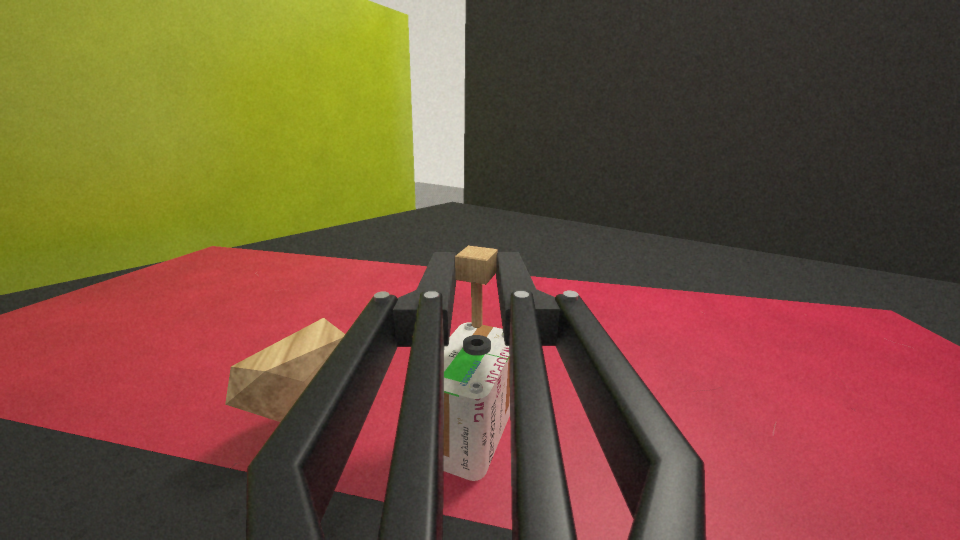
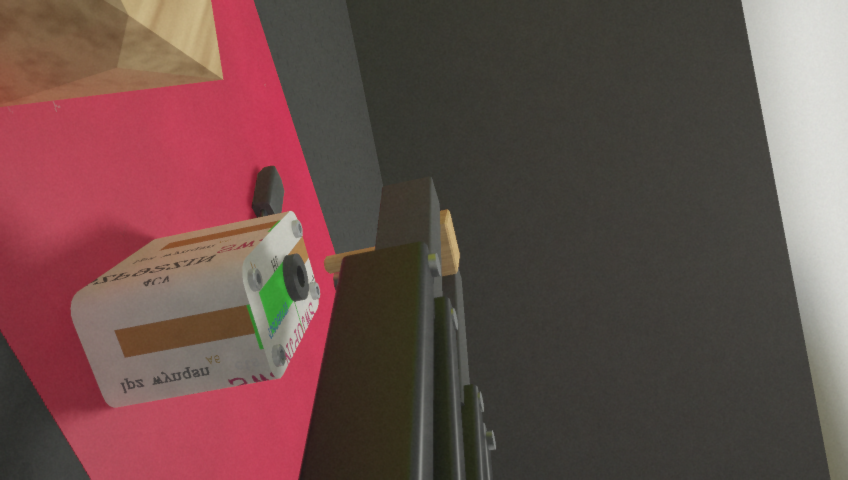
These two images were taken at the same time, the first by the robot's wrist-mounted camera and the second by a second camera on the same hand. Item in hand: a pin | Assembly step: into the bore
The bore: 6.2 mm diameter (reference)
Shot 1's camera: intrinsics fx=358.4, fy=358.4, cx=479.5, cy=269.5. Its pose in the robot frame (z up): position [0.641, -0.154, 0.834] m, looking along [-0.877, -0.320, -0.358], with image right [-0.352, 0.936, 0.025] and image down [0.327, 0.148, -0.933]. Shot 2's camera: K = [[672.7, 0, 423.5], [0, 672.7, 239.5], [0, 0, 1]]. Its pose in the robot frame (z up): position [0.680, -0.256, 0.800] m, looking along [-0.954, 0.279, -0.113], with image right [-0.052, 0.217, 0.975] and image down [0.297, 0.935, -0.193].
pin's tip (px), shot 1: (477, 326)
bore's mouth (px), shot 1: (477, 342)
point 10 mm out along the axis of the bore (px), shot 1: (477, 323)
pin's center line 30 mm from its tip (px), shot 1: (476, 265)
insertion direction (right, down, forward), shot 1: [-0.03, 0.93, 0.36]
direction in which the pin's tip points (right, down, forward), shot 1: [0.00, 0.92, 0.39]
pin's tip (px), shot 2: (325, 265)
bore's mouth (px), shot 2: (300, 276)
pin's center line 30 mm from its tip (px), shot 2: (431, 244)
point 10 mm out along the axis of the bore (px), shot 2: (335, 269)
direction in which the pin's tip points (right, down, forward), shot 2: [-0.97, 0.19, 0.15]
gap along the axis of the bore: 7 mm
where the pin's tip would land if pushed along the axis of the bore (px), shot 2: (301, 270)
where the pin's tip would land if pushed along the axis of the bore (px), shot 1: (476, 339)
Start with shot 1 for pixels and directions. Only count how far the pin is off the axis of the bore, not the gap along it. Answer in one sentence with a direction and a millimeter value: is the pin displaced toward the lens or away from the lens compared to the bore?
It is displaced 2 mm away from the lens.
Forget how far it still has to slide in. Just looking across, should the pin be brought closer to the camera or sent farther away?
closer
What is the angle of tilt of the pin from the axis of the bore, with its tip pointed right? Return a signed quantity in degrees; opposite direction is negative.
+1
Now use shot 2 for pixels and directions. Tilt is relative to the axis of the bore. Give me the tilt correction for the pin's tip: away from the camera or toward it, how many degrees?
Toward the camera, 2°
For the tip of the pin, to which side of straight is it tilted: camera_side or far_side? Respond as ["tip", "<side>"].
["tip", "far_side"]
